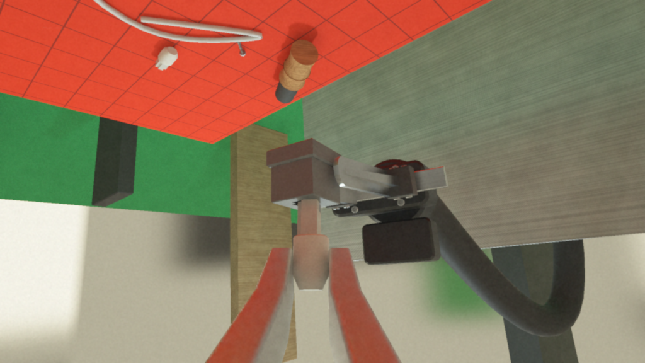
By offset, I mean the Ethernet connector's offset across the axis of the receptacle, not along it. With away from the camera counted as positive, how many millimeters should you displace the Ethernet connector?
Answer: 3.5 mm
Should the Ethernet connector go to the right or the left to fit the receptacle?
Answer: It should go to the left.
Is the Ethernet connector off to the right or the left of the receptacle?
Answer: It's off to the right.
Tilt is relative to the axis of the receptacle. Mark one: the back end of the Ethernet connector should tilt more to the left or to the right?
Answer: right
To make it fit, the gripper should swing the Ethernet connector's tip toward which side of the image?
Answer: Left
